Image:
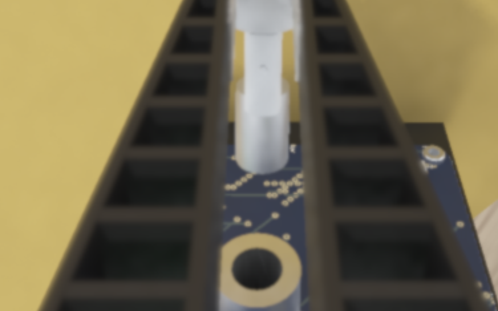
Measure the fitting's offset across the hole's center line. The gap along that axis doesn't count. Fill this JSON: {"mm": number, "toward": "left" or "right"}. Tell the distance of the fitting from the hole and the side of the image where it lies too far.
{"mm": 1.1, "toward": "right"}

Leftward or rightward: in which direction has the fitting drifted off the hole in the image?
Rightward

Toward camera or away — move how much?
7.6 mm toward the camera.

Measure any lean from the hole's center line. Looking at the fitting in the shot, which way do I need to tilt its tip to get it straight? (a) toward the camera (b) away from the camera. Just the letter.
b

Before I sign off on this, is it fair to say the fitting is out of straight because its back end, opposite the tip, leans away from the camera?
Yes

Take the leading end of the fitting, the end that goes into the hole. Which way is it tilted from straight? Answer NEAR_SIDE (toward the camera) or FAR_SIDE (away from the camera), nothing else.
NEAR_SIDE
